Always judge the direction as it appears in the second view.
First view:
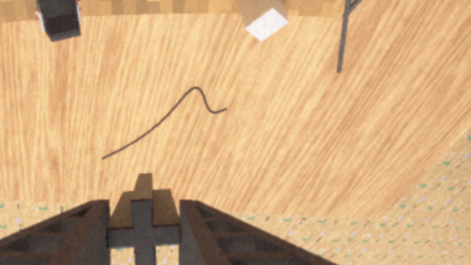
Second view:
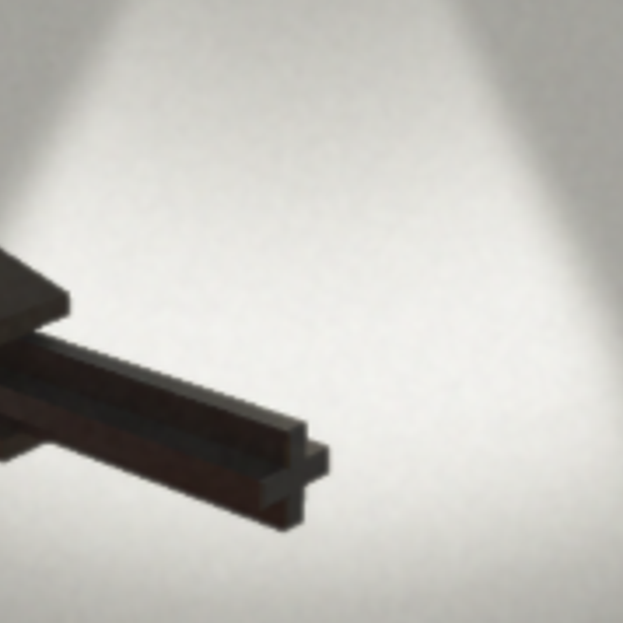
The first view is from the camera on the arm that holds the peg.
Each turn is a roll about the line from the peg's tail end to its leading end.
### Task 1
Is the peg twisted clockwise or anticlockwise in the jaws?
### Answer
clockwise
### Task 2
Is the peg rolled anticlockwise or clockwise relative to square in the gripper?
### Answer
clockwise
